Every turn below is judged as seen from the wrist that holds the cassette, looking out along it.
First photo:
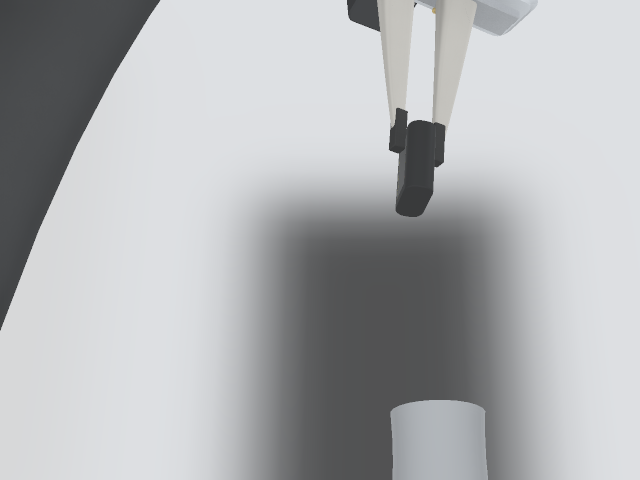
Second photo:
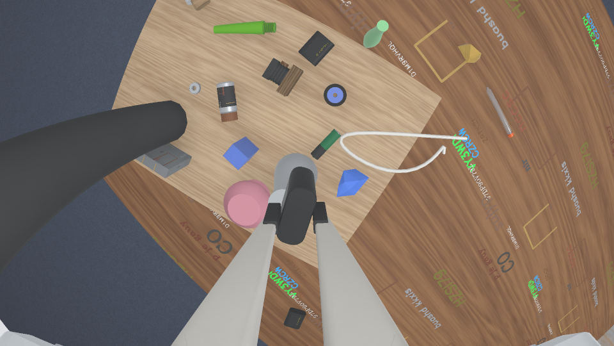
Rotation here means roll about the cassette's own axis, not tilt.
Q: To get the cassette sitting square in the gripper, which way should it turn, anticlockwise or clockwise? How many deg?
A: anticlockwise, 18 deg
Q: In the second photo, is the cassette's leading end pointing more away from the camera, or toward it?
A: away
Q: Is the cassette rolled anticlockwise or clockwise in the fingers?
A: clockwise
